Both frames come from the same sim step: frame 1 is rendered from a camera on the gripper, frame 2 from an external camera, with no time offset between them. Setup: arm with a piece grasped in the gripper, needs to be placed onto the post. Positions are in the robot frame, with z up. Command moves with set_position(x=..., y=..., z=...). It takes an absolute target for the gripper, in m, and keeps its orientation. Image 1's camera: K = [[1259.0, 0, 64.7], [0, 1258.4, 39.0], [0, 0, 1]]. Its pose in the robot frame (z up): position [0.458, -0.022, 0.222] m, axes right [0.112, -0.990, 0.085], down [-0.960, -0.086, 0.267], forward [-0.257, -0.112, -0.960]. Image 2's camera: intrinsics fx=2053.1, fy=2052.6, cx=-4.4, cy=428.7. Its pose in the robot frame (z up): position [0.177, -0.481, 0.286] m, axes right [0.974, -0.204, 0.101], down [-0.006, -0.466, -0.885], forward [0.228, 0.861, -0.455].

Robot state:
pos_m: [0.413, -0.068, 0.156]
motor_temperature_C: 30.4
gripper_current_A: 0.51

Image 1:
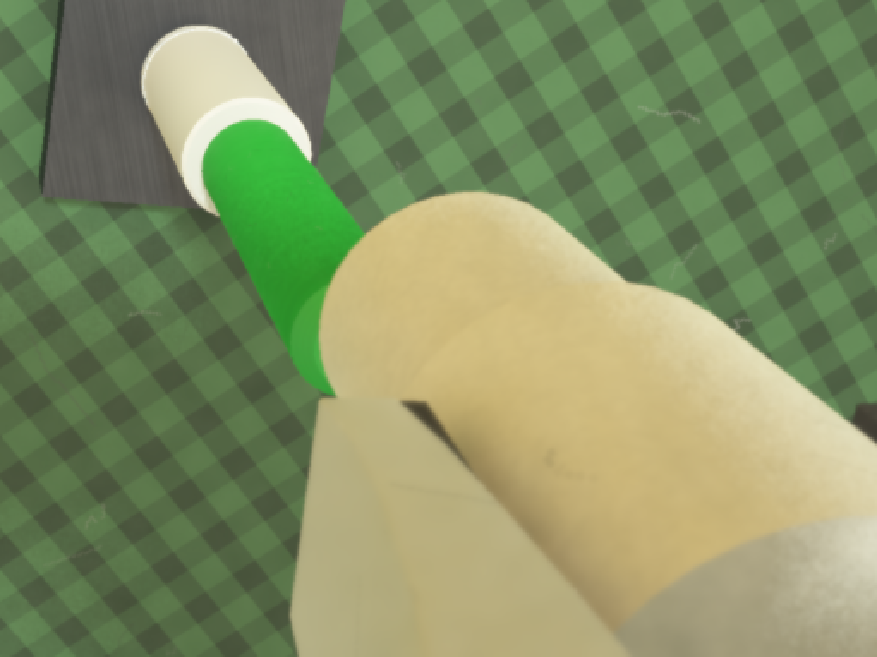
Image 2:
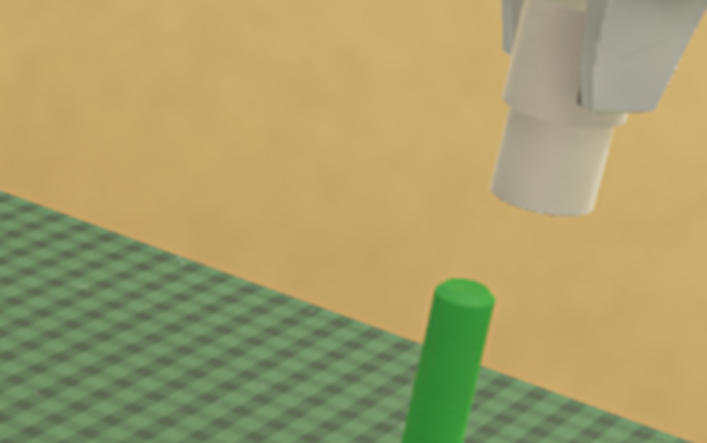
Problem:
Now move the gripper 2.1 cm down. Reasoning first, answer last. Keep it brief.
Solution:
Now at [0.413, -0.068, 0.156]
Move by [0.000, 0.000, -0.021]
x: 0.413 + 0.000 = 0.413
y: -0.068 + 0.000 = -0.068
z: 0.156 - 0.021 = 0.135
Answer: set_position(x=0.413, y=-0.068, z=0.135)
